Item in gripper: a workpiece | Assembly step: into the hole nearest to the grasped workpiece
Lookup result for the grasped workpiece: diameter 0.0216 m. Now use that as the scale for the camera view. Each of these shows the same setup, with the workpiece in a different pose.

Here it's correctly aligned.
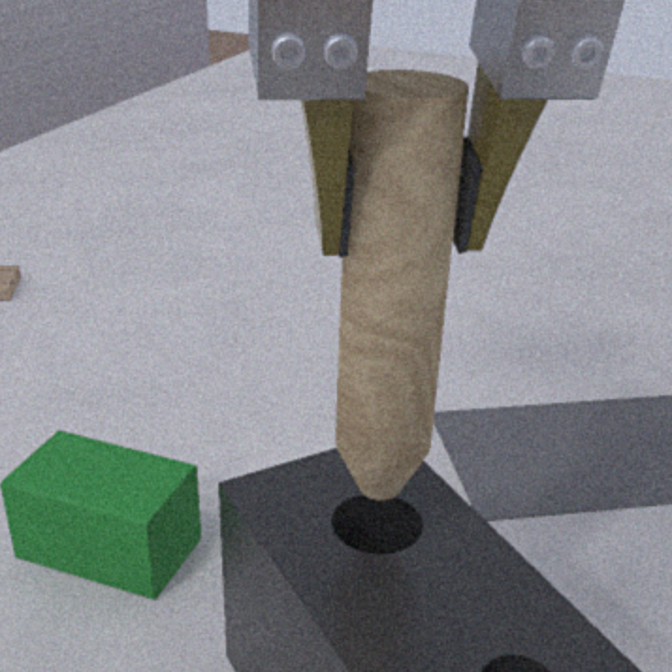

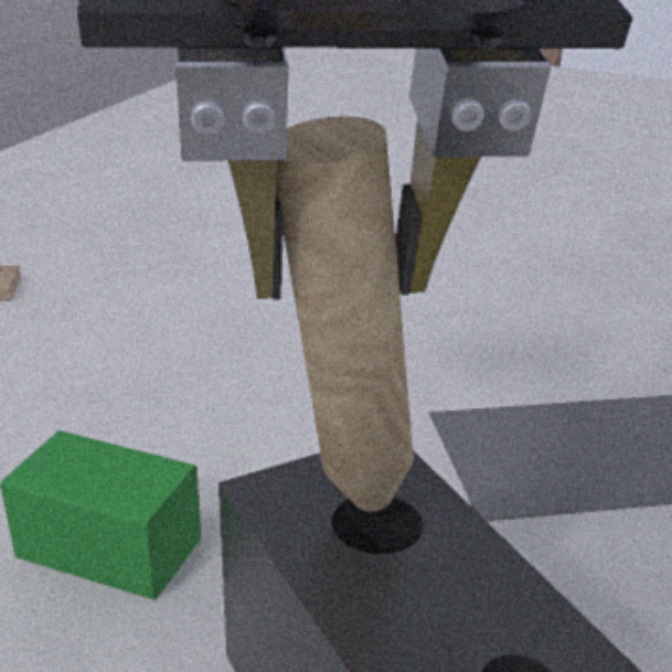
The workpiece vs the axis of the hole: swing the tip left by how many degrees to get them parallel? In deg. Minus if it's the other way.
8
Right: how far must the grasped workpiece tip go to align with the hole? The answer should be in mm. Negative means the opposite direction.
1.5
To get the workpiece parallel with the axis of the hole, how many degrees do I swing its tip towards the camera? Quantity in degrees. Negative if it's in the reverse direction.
6
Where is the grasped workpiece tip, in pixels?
[372, 496]
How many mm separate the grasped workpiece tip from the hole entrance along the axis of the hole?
2.5 mm

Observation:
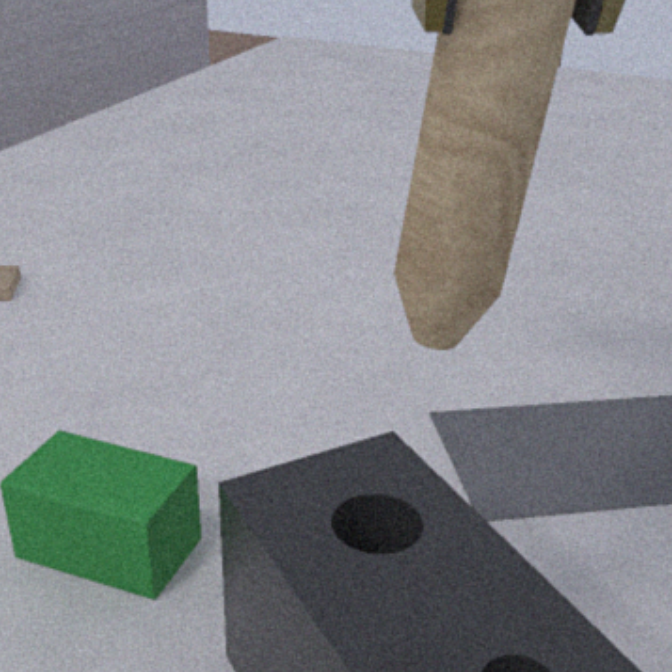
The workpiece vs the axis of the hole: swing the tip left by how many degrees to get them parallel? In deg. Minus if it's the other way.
-6
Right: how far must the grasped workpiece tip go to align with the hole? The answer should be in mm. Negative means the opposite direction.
-9.2
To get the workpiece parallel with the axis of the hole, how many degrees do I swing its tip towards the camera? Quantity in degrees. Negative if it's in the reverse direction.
-2
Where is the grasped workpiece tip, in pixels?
[434, 338]
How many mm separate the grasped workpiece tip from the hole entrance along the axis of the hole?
52.3 mm

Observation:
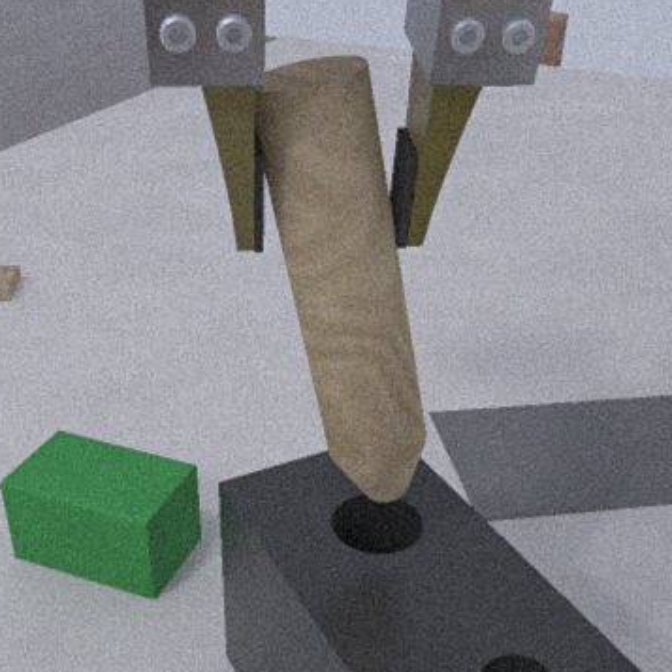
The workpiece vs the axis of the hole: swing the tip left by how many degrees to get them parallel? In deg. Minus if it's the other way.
12
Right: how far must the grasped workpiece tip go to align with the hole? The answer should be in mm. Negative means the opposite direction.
-1.5
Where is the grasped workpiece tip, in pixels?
[386, 487]
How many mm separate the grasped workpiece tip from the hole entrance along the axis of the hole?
15.4 mm

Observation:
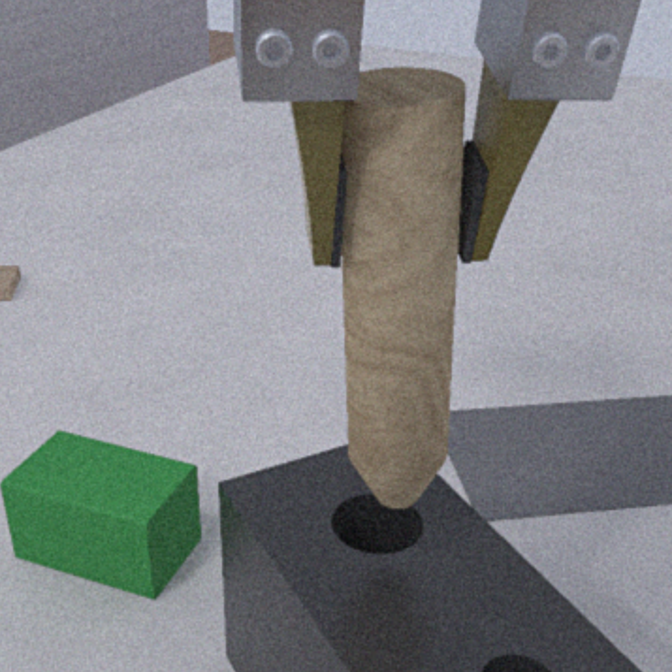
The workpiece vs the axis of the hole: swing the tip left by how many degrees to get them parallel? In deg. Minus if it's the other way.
3
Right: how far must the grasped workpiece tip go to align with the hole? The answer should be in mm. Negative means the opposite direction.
-4.1
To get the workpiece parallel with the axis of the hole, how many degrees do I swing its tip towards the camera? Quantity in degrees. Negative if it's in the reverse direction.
4
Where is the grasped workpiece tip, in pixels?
[397, 493]
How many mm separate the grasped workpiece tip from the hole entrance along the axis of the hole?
13.6 mm

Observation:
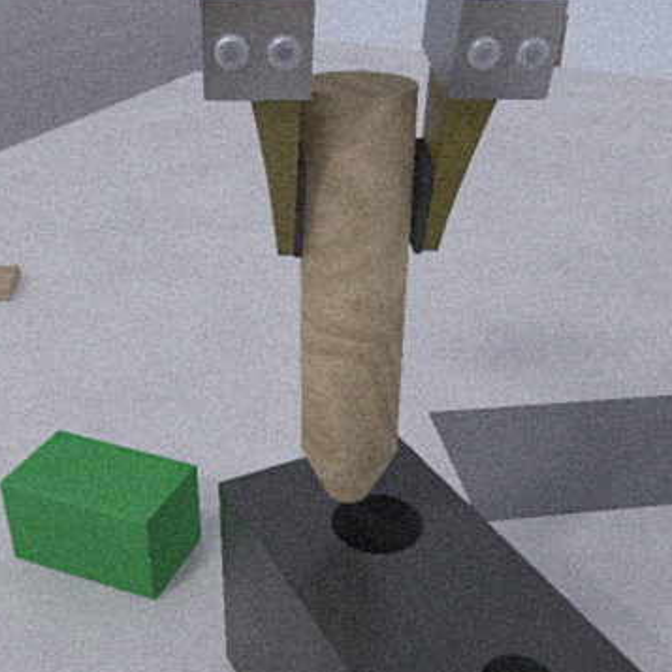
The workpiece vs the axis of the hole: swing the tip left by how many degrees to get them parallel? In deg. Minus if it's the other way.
1
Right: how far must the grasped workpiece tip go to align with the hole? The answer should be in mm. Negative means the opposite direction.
7.4
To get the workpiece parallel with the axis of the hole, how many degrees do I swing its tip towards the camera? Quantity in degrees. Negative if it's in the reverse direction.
-1
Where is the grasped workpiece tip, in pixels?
[347, 489]
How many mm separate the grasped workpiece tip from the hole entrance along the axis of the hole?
10.4 mm

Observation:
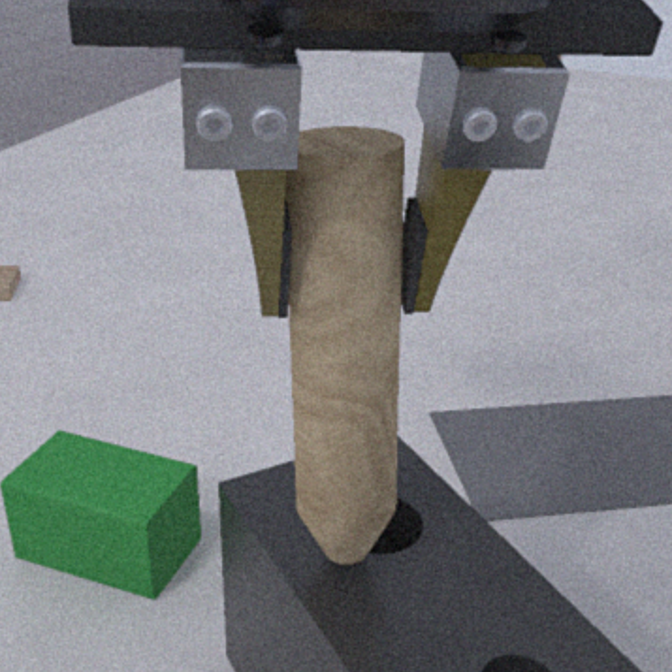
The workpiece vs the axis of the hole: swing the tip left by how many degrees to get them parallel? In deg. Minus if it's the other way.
3
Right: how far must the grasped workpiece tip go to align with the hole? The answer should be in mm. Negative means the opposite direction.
6.7
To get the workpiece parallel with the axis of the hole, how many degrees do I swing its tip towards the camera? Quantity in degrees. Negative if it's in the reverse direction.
-2
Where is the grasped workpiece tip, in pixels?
[346, 550]
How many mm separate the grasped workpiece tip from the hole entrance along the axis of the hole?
3.0 mm

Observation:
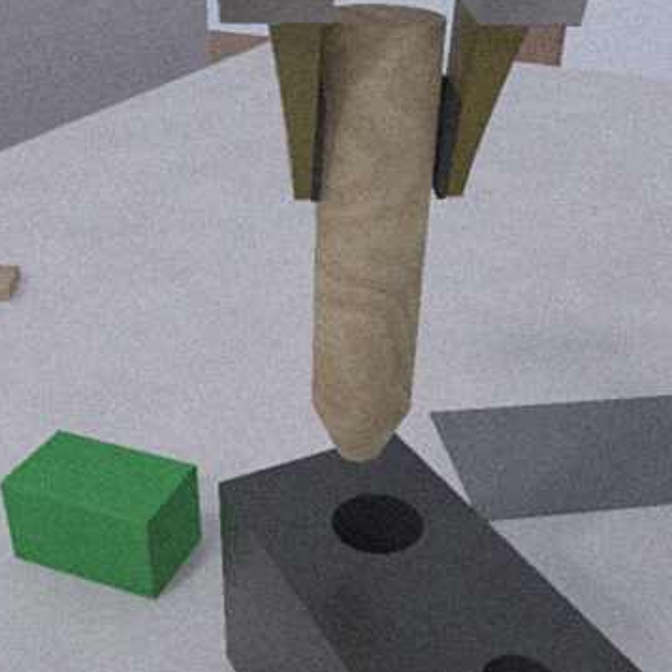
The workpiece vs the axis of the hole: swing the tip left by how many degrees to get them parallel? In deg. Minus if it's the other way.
0
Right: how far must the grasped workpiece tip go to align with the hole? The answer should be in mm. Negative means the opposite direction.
5.4
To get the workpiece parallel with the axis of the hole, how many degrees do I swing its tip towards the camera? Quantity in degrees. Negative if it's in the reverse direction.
1
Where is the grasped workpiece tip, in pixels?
[358, 448]
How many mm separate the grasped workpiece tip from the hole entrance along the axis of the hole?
22.5 mm
